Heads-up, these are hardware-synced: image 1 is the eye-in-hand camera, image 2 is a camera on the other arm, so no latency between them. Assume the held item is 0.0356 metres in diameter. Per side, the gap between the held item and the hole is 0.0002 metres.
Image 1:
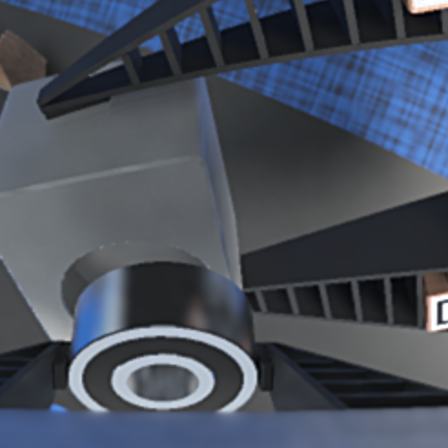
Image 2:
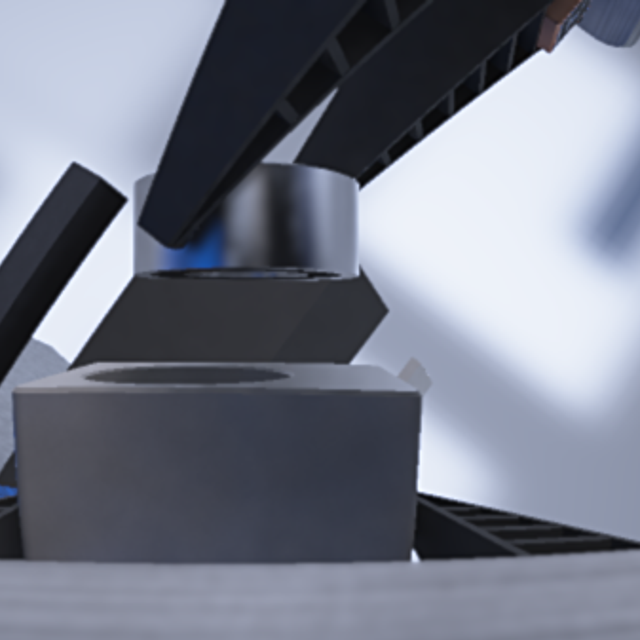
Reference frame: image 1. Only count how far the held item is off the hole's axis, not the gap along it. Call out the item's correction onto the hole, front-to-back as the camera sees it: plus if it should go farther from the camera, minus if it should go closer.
+12.5 mm
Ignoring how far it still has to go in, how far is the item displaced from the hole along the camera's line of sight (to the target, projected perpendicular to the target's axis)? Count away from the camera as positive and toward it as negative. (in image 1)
-12.5 mm
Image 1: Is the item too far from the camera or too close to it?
Too close to the camera, by 12.5 mm.
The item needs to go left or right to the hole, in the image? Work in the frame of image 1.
Left
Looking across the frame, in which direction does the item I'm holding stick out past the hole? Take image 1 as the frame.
To the right.
